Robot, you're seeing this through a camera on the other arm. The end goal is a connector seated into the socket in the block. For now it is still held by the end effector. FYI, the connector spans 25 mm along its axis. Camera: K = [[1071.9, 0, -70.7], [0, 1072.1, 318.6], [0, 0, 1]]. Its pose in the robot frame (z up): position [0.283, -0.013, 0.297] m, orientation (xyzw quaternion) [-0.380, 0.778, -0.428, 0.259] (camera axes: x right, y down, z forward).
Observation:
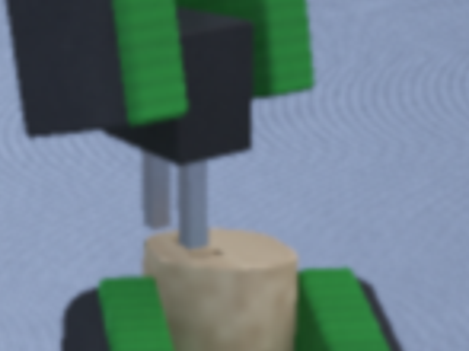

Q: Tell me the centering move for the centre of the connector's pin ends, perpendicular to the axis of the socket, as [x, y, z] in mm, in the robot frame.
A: [2.3, -6.4, -1.6]
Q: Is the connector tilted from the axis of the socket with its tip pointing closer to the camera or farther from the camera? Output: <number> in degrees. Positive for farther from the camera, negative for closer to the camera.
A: 9
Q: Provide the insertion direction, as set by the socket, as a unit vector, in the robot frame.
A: [-0.19, 0.17, -0.97]
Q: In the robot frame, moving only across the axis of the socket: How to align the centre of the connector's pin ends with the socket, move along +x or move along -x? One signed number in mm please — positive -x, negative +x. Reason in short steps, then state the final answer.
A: Move right ≈ 2.5 mm, along [-0.74, -0.68, 0.02]
Move farther from the camera ≈ 6.5 mm, along [0.65, -0.72, -0.25]
x: 2.5 × -0.74 + 6.5 × 0.65 = 2.4 mm
Answer: -2.4
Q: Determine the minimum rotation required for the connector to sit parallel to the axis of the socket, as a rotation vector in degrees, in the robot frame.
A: [8, 5, -1]
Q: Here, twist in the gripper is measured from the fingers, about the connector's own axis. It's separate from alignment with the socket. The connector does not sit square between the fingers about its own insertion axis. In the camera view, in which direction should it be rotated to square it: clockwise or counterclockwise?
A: Counterclockwise
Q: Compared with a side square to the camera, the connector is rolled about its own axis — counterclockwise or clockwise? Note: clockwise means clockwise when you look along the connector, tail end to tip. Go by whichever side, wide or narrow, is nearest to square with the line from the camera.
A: Counterclockwise
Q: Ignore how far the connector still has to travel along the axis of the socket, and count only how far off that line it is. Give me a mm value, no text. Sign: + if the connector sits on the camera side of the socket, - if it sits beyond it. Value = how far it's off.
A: 6.5
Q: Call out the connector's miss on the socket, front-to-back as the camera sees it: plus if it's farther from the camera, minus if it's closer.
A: -6.5 mm
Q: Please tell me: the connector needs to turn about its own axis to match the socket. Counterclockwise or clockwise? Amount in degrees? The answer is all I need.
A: 18° clockwise
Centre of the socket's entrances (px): x=196, y=245
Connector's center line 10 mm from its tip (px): x=173, y=152
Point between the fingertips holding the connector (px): x=172, y=112
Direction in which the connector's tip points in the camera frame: [0.11, 0.91, 0.41]
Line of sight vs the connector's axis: 70°
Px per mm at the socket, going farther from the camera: 1.7
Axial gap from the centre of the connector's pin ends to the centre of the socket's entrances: 2.6 mm
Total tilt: 10°
